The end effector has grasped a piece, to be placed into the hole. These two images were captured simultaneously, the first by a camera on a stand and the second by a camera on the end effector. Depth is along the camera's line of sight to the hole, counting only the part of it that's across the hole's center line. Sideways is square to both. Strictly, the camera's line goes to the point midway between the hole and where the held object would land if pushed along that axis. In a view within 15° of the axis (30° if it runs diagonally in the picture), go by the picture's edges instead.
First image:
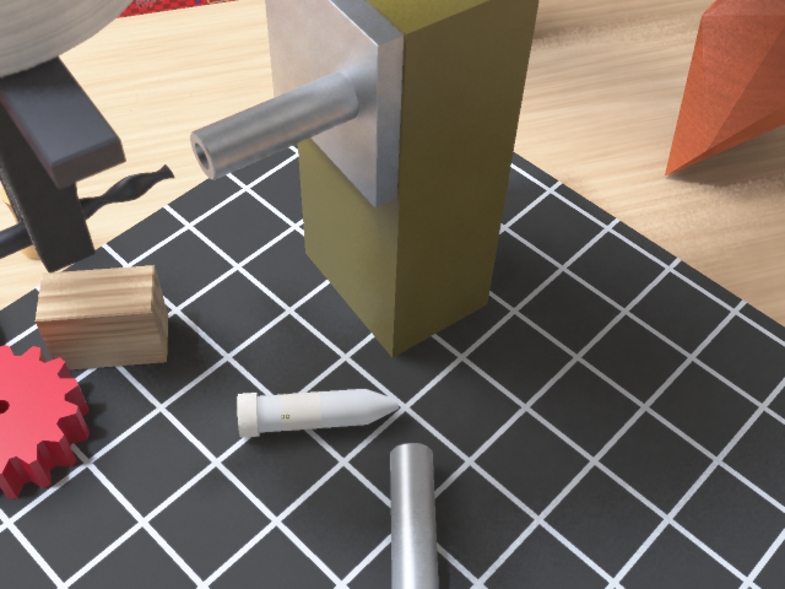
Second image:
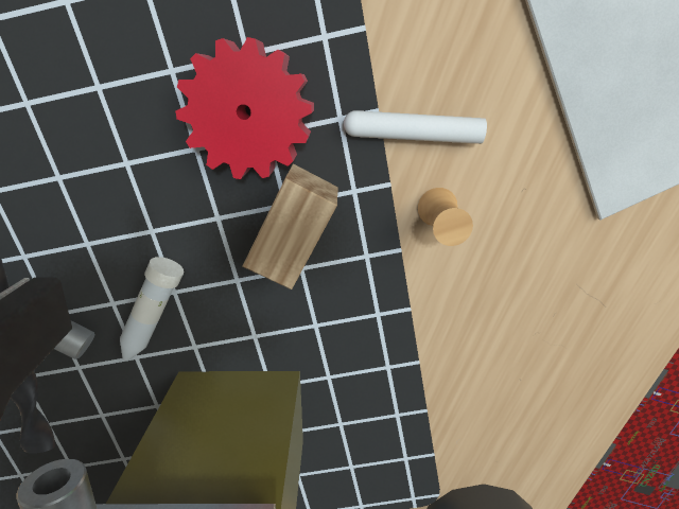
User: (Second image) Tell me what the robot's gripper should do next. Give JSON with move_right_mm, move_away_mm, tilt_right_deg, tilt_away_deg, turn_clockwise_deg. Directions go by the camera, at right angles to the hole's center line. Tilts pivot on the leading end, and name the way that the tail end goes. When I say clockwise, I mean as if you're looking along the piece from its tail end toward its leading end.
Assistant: {"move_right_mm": 0.3, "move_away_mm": -0.2, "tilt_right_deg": 0, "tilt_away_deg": 0, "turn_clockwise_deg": 0}
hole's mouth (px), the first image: (202, 156)
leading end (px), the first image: (169, 171)
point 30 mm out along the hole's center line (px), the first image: (98, 200)
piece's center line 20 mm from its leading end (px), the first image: (99, 201)
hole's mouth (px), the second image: (51, 480)
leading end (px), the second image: (39, 448)
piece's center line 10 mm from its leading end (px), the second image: (28, 412)
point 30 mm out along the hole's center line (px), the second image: (17, 373)
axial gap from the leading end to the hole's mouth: 10 mm
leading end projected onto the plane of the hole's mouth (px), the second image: (50, 480)
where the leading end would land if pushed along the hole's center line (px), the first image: (202, 157)
